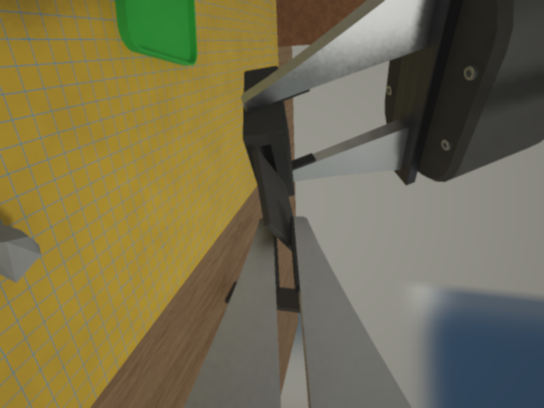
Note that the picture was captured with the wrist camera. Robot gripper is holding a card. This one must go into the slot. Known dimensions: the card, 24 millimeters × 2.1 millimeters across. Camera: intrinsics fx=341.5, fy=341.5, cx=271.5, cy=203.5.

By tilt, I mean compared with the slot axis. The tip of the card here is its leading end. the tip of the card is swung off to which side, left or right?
left
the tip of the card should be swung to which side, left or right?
right
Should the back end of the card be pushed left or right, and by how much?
Left, 6.7°
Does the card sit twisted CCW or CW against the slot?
It sits twisted 17.4° CCW.
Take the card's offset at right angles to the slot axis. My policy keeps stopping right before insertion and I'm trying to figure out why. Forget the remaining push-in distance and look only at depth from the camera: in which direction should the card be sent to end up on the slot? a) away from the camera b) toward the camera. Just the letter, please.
a
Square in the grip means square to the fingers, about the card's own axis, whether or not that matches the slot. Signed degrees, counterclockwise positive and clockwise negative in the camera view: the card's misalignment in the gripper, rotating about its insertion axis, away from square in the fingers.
26.9°
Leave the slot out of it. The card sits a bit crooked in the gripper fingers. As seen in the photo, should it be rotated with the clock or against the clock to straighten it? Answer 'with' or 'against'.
with
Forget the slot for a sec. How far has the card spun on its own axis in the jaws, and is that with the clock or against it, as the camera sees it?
26.9 degrees against the clock
